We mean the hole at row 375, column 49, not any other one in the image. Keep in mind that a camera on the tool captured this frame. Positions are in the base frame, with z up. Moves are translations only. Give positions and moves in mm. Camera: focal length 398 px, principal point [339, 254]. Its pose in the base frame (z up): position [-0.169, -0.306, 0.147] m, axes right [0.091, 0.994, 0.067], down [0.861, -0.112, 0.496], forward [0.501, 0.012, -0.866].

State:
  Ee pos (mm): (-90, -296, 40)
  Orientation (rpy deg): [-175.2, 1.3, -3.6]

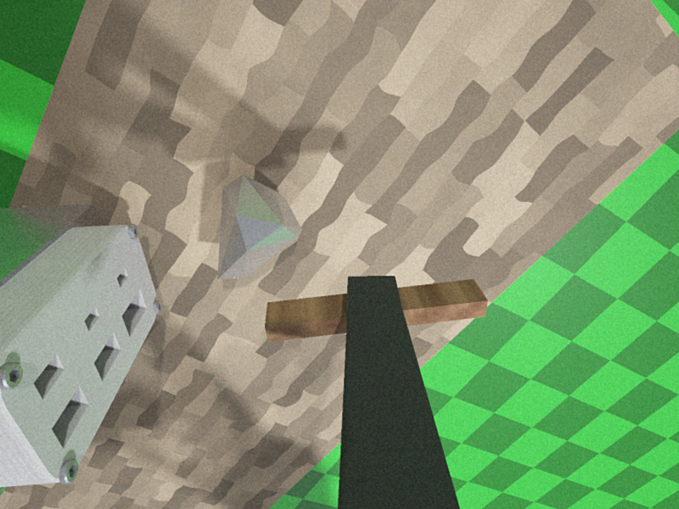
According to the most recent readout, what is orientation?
[-175.2, 1.3, -3.6]
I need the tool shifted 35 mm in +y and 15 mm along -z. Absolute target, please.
(-90, -261, 25)
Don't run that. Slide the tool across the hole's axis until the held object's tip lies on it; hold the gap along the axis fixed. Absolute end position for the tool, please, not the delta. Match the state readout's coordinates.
(-80, -297, 47)
